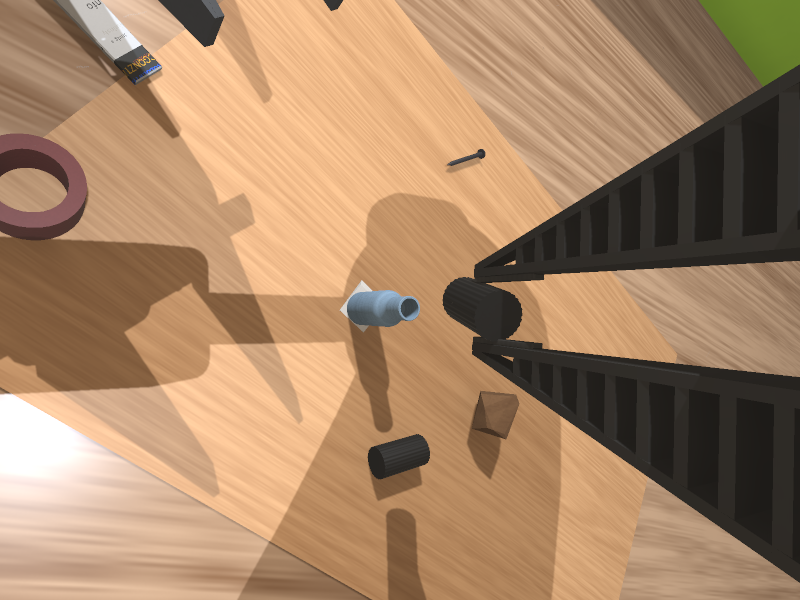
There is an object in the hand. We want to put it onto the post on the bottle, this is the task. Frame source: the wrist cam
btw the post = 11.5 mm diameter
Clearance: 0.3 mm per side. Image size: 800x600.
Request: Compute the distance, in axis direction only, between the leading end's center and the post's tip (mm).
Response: 44 mm
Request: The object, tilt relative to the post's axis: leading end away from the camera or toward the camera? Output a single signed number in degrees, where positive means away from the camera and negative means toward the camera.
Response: +13
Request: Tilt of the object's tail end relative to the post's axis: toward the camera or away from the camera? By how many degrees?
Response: toward, 13°
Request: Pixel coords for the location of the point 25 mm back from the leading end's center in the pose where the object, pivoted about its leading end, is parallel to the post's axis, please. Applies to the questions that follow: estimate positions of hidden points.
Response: [507, 297]
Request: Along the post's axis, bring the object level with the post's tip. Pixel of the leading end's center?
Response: [406, 300]
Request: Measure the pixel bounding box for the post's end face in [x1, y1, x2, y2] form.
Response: [398, 296, 420, 320]
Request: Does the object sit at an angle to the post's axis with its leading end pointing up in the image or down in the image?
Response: up
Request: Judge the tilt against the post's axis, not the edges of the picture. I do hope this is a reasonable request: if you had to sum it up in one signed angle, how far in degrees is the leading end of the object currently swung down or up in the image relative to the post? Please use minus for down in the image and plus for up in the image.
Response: +12°
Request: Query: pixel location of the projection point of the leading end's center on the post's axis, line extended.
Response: [466, 308]
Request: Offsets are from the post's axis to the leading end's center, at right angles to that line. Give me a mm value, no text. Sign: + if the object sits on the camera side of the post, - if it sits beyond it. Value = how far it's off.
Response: 1
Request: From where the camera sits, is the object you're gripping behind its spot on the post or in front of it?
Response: In front
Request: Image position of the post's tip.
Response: [409, 308]
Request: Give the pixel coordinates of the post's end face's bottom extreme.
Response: [409, 320]
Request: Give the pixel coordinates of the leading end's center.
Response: [463, 298]
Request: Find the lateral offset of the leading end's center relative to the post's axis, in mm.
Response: 4 mm
